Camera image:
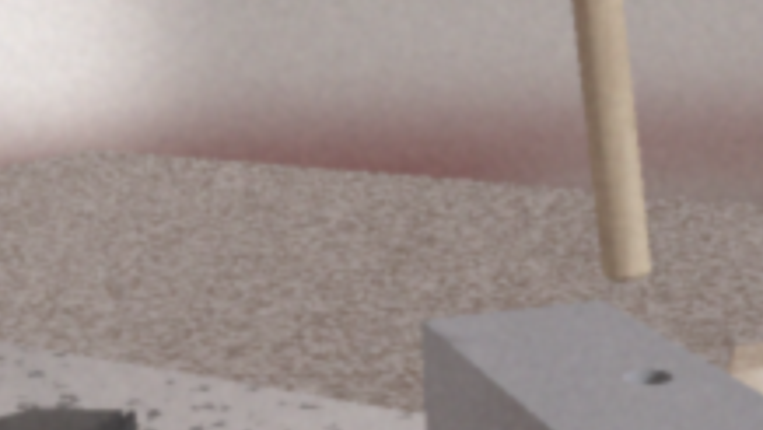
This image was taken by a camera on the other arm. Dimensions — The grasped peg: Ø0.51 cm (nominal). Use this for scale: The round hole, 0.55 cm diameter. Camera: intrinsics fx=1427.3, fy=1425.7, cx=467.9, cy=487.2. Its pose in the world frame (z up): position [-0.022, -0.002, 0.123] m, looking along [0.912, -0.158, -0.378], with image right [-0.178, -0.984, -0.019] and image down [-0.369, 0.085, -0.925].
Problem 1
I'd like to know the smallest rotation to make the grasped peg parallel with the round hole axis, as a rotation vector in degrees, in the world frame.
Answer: [6, -5, 0]
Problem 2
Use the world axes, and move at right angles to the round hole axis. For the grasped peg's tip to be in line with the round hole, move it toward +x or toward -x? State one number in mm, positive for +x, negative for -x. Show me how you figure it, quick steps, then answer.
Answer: Move to the right ≈ 2.5 mm, along [-0.29, -0.96, 0.00]
Move away from the viewer ≈ -0.3 mm, along [0.96, -0.29, 0.00]
x: 2.5 × -0.29 + -0.3 × 0.96 = -1.0 mm
=> -1.0
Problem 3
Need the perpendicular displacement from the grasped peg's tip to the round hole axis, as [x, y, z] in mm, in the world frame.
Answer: [-1.0, -2.3, 0.0]
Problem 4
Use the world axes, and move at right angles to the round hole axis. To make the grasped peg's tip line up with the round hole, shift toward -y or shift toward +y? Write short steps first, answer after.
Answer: Move to the right ≈ 2.5 mm, along [-0.29, -0.96, 0.00]
Move away from the viewer ≈ -0.3 mm, along [0.96, -0.29, 0.00]
y: 2.5 × -0.96 + -0.3 × -0.29 = -2.3 mm
=> -y
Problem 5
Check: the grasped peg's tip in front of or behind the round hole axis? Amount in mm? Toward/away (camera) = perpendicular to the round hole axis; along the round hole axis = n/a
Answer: behind, 0.3 mm
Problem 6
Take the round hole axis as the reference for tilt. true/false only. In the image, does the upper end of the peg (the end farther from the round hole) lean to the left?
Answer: true
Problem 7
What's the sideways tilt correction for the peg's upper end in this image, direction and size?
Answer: Right, 7°
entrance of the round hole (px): [648, 376]
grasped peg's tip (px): [627, 278]
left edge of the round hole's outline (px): [622, 376]
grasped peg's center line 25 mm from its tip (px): [600, 34]
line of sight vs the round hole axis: 72 deg
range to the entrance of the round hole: 15.7 cm
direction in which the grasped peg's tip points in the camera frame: [0.14, 0.94, 0.32]
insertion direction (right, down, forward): [0.02, 0.93, 0.38]
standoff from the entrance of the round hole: 10.8 mm
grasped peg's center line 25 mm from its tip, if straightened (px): [632, 32]
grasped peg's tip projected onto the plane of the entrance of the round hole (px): [625, 375]
